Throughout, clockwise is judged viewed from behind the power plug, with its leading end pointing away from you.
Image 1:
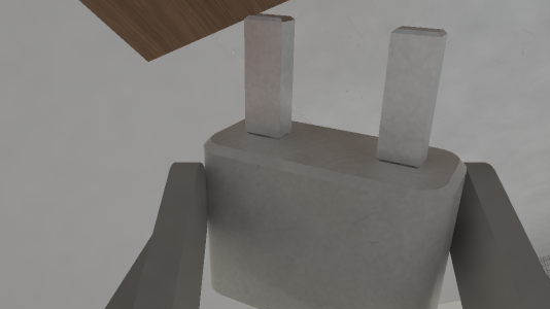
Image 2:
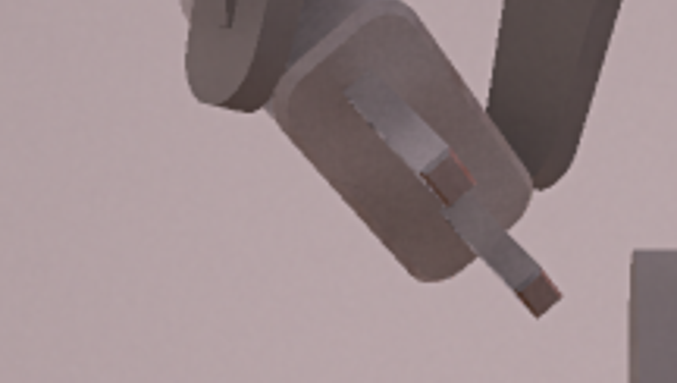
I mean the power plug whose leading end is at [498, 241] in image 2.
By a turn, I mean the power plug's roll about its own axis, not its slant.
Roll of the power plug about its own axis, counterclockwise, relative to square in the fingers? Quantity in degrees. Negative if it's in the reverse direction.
28
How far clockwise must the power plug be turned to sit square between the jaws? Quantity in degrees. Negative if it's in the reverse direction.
28
